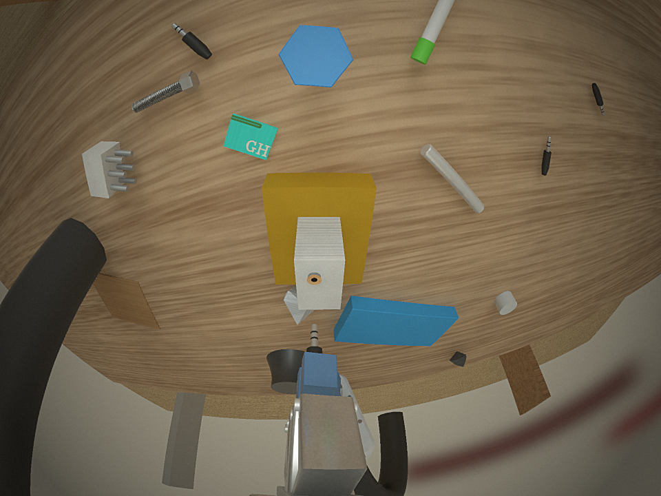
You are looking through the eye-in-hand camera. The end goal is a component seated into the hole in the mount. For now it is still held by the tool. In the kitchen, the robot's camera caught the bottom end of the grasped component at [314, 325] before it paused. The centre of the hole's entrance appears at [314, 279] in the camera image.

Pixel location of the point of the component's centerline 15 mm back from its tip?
[314, 351]
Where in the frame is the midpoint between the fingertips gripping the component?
[315, 365]
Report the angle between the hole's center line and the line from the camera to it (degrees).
47°
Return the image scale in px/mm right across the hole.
1.7
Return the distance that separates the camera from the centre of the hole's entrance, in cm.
15.5 cm
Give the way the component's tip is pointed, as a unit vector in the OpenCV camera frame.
[-0.04, -0.65, 0.76]
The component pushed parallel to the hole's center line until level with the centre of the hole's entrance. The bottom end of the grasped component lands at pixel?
[314, 279]
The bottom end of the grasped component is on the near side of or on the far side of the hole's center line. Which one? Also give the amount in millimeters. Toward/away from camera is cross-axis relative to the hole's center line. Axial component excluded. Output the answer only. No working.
near side, 0.1 mm
